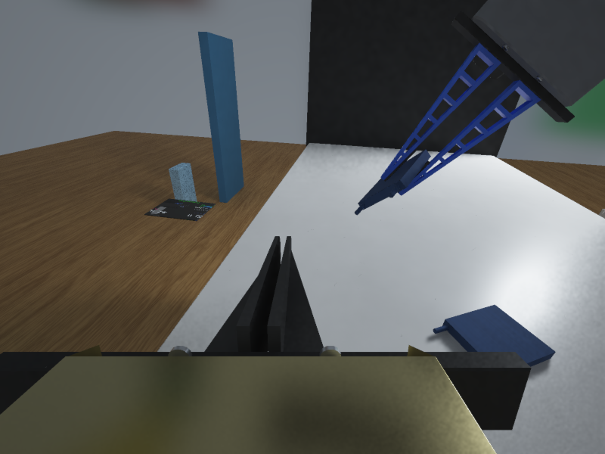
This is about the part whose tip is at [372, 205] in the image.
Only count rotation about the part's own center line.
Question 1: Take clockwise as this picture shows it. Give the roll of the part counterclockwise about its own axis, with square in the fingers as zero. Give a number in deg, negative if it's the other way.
-9
